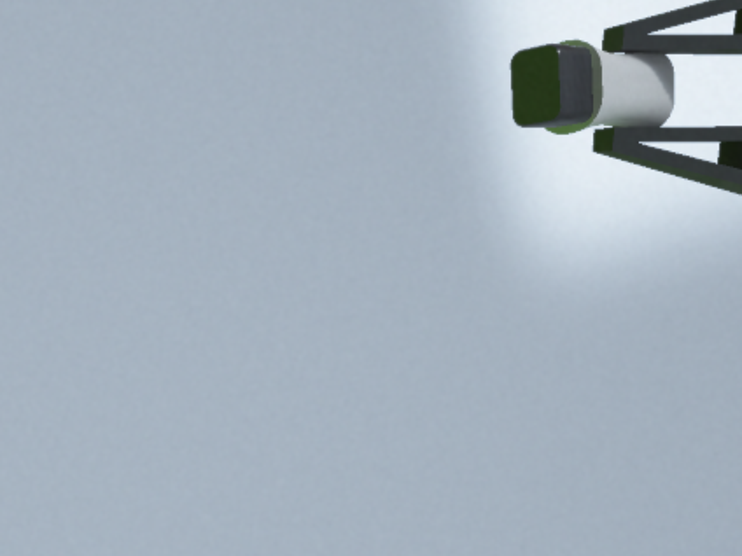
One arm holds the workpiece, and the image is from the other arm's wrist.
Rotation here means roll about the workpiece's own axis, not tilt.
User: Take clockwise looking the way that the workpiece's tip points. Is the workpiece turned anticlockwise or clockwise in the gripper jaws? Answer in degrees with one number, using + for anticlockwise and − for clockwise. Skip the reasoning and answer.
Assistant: -7
